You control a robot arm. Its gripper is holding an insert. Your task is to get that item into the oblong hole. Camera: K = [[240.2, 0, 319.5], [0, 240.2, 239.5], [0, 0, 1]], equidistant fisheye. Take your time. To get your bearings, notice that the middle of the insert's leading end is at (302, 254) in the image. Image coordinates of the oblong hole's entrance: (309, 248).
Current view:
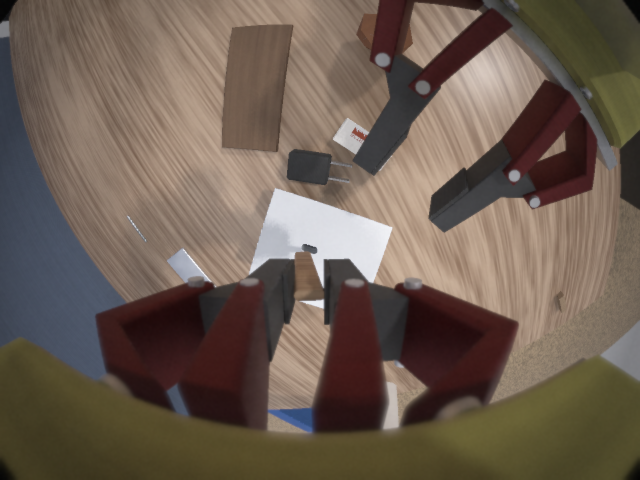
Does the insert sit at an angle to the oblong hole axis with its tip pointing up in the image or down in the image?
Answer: Up

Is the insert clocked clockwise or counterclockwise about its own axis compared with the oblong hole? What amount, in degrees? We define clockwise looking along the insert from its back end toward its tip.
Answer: 18.4° counterclockwise

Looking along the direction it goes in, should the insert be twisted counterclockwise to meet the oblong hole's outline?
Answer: No.

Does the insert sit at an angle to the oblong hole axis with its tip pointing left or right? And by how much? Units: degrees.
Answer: 5.1° left

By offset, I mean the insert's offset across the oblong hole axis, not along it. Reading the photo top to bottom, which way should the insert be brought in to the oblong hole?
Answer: Toward the top

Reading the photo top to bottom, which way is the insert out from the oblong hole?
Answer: Toward the bottom

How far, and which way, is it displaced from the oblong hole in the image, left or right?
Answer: 4.0 mm left

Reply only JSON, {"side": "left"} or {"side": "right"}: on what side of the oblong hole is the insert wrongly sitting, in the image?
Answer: {"side": "left"}

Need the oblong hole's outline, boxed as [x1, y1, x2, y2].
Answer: [301, 243, 317, 254]

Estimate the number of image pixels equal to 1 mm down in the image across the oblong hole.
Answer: 1.4

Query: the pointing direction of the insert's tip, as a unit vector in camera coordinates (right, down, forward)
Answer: [-0.10, -0.12, 0.99]

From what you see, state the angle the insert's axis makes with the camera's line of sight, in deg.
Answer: 10.3

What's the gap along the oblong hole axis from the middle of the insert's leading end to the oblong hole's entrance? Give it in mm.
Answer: Can't tell exactly when looking along the axis: probably 2 to 20 mm. A side view would help.

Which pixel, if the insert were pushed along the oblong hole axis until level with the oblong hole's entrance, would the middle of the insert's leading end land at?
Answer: (304, 251)

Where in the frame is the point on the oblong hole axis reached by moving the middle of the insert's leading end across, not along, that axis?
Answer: (308, 251)
